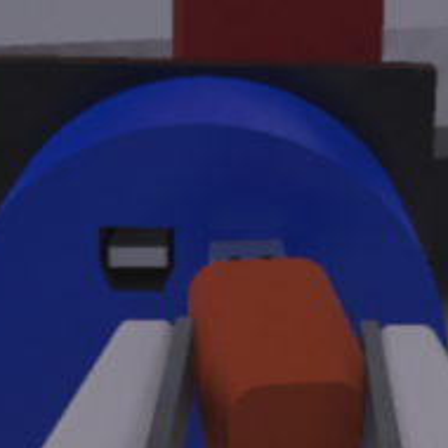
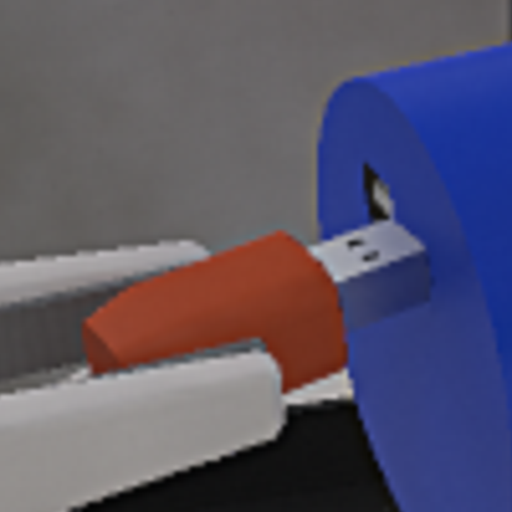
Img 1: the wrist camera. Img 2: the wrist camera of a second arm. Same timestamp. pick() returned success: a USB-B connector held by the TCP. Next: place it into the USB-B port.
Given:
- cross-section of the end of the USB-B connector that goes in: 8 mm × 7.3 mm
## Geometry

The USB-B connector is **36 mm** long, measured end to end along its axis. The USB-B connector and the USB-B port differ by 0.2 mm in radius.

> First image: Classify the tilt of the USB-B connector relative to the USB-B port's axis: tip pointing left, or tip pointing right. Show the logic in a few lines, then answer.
Tip at [244, 270]
30 mm back along its center line: [284, 402]
If it were straight, that would be at [244, 388]
The difference has a component of 42.5 px right
At about 11.15 px/mm, that's 42.5 / 11.15 = 3.8 mm
Its rear end leans asin(3.8 / 30) = 7° that way, so its tip points left
So: left
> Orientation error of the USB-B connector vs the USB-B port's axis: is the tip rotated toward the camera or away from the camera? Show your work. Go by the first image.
Tip at [244, 270]
30 mm back along its center line: [284, 402]
If it were straight, that would be at [244, 388]
The difference has a component of 11.1 px away from the camera
At about 10.48 px/mm, that's 11.1 / 10.48 = 1.1 mm
Its rear end leans asin(1.1 / 30) = 2° that way, so its tip points toward the camera
So: toward
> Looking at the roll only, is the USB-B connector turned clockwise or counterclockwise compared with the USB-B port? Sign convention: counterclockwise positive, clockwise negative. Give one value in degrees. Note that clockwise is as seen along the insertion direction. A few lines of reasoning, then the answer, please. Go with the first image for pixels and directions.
Across its tip, its midline runs from [208, 271] to [278, 268]
Matched to the USB-B port, that would run from [208, 271] to [278, 268]
So it's rolled about 0°
So: 0
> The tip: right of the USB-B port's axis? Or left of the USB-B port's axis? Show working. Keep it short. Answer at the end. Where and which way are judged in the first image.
Tip at [244, 270], USB-B port at [136, 259]
Gap along the axis ≈ 0.6 mm
Pushed straight in, it lands at [244, 268]
Its miss has a component of 107.4 px right
Scale that way ≈ 8.84 px/mm
Offset = 107.4 / 8.84 = 12.1 mm
So: right
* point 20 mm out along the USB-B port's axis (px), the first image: [119, 330]
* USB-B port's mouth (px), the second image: [378, 203]
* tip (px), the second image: [413, 261]
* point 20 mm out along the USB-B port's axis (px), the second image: [206, 246]
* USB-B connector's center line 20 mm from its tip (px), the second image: [247, 325]
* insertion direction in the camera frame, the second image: [0.90, -0.27, 0.34]
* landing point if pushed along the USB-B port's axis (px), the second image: [419, 260]
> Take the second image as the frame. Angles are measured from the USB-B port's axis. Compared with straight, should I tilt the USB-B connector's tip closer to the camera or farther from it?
Closer to the camera.
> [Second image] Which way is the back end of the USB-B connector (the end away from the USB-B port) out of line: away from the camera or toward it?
Toward it
